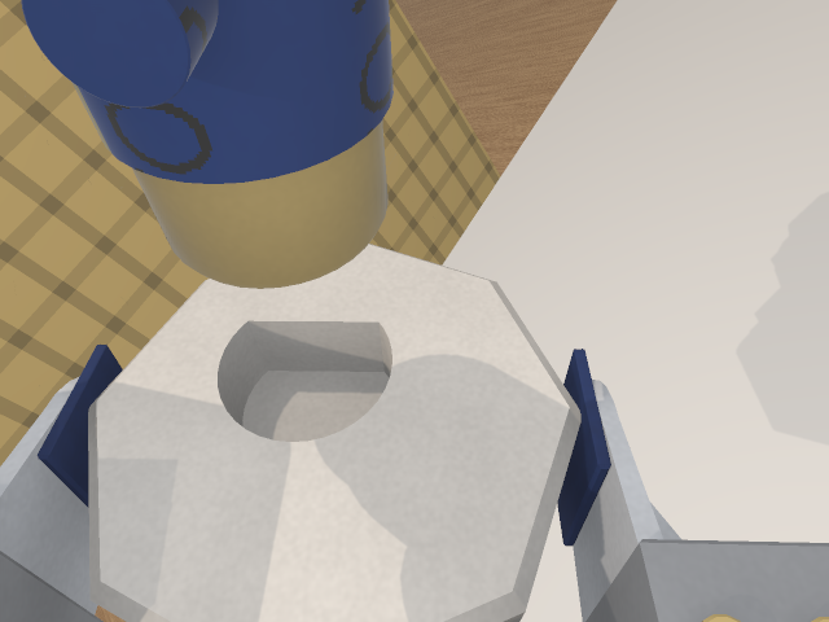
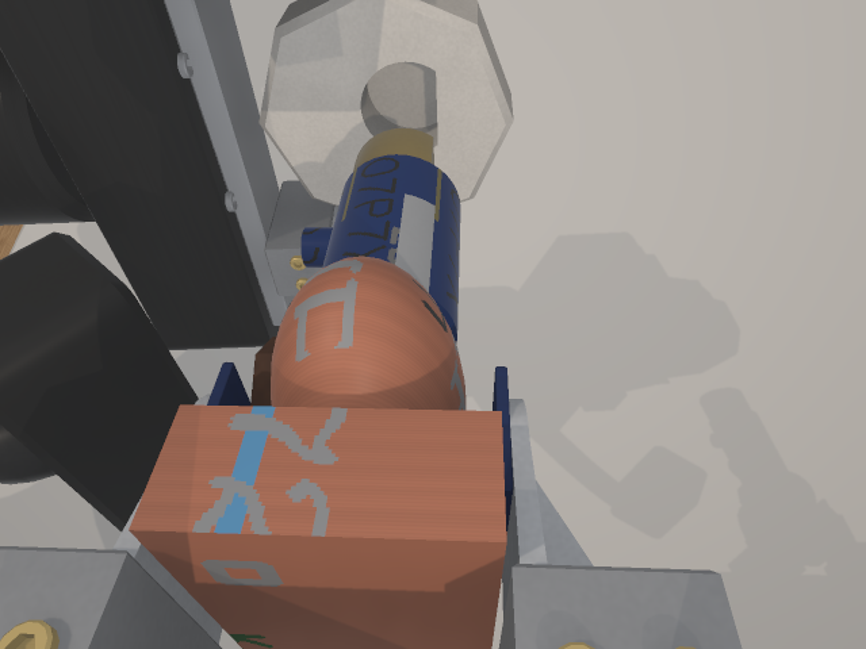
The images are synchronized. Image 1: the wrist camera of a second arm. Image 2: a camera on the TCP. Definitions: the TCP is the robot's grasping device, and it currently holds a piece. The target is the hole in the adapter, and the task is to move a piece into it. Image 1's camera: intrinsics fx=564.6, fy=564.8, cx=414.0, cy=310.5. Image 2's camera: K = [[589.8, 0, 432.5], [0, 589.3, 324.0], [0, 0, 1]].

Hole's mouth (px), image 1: [305, 362]
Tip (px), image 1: [280, 211]
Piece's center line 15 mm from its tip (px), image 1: [239, 56]
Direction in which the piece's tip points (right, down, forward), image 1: [0.02, 0.64, 0.77]
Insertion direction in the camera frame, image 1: [0.02, 0.64, 0.77]
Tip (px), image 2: [406, 172]
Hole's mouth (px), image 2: [408, 110]
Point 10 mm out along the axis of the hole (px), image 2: [405, 132]
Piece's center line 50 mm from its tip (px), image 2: [379, 364]
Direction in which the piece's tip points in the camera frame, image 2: [0.05, -0.73, 0.68]
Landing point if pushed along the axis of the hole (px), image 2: [414, 116]
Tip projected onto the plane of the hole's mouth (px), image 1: [318, 354]
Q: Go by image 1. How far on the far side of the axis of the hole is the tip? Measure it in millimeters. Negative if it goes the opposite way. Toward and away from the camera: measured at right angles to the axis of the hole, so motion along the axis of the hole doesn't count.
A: 0.6
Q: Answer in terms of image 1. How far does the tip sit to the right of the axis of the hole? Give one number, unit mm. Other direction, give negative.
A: 1.8
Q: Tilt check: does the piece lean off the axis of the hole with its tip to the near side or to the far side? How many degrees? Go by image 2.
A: 0 deg
